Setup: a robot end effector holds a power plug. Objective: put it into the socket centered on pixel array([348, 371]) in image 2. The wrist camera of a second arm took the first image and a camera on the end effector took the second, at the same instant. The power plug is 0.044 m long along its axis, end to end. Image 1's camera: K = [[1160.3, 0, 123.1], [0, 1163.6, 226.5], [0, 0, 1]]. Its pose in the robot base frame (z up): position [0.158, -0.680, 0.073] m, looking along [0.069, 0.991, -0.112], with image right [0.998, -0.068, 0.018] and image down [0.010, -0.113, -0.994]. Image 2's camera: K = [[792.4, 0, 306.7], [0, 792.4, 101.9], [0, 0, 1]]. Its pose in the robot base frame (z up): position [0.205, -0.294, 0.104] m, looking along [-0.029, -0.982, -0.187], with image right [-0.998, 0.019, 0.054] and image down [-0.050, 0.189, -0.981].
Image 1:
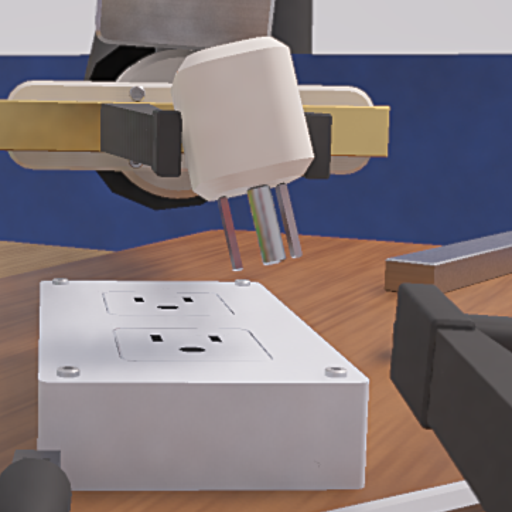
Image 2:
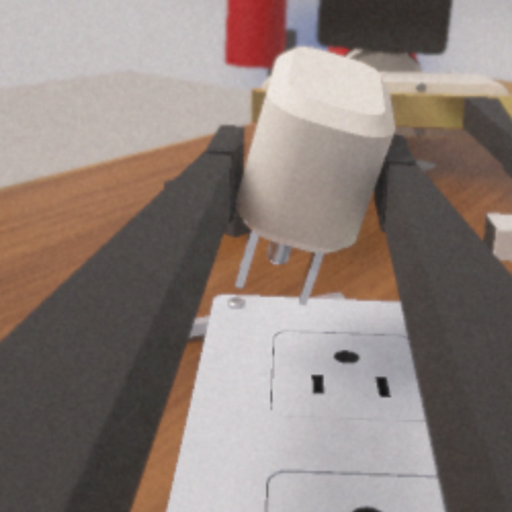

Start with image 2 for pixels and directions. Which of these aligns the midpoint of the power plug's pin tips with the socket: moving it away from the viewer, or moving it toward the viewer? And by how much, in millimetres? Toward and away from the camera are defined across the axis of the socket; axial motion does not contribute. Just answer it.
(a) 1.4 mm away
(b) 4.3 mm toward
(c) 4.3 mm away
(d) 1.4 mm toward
b
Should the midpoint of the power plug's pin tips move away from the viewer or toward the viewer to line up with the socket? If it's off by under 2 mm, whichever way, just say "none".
toward
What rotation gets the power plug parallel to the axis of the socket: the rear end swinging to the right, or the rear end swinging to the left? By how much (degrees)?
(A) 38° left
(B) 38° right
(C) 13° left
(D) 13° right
C
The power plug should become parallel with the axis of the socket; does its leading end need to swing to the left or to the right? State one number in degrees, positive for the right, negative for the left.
13
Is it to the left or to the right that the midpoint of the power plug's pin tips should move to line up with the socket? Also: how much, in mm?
right, 16.2 mm
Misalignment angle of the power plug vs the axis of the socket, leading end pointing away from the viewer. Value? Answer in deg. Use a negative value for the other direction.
9
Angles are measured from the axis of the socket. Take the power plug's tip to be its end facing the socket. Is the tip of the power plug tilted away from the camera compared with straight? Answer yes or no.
yes
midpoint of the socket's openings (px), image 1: (188, 343)
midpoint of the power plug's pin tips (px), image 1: (271, 263)
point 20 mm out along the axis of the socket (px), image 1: (191, 249)
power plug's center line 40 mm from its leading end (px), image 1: (227, 75)
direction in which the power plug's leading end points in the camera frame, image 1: [0.22, 0.98, -0.04]
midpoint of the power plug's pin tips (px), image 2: (273, 274)
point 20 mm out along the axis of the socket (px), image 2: (355, 278)
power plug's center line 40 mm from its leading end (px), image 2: (331, 96)
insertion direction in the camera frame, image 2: [-0.05, 0.98, 0.19]
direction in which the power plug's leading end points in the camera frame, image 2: [-0.28, 0.90, 0.34]
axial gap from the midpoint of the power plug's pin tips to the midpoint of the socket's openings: 17.9 mm
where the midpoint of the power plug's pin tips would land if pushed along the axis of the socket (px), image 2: (269, 355)
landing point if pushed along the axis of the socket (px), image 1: (268, 349)
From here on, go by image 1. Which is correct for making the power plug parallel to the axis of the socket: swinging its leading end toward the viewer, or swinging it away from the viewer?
away
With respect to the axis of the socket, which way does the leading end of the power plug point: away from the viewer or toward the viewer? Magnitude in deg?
toward, 8°
